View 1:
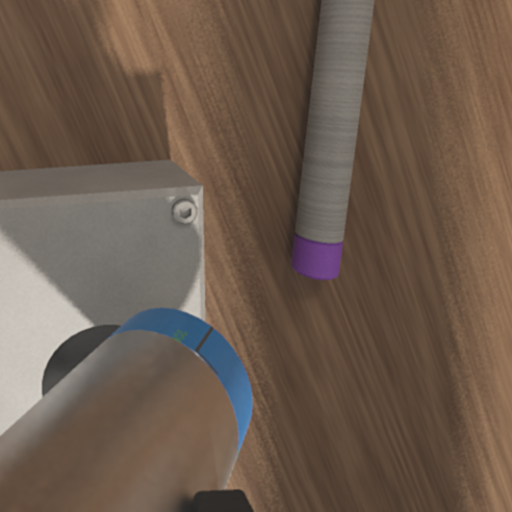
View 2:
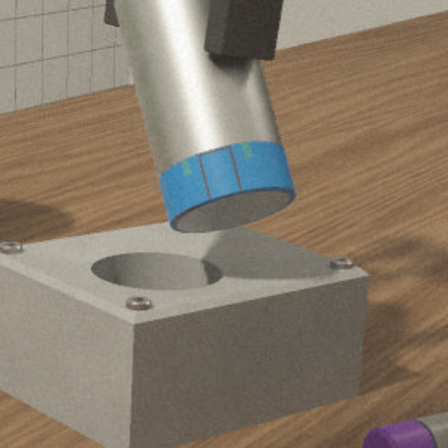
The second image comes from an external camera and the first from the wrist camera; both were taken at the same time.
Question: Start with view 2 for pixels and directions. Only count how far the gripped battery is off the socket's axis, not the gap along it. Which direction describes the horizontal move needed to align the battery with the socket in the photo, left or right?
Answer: Left

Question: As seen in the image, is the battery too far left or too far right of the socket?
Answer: Too far right

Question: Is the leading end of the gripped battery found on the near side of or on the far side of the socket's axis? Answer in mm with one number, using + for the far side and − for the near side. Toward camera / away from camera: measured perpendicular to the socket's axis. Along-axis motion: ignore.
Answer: -3.0

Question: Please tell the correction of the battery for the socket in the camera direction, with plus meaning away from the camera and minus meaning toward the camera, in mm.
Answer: +3.0 mm

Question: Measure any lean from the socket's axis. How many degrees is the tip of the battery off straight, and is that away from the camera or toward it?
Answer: 30.1°, toward the camera

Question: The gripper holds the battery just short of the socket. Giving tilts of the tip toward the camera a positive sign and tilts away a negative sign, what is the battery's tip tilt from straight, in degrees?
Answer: +30.1°

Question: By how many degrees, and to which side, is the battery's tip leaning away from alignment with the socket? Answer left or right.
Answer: 16.7 degrees, right

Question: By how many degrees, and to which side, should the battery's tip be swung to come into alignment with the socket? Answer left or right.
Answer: 16.7 degrees, left
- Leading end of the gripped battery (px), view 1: [176, 380]
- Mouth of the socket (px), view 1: [107, 385]
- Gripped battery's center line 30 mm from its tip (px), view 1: [114, 471]
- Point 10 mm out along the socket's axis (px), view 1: [111, 413]
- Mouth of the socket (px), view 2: [157, 270]
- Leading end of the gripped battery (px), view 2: [233, 212]
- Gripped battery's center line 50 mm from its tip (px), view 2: [186, 29]
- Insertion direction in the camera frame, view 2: [-0.07, 0.93, 0.36]
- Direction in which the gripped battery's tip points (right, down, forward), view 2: [0.25, 0.96, -0.13]
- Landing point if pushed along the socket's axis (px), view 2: [229, 278]
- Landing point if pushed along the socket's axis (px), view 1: [160, 336]
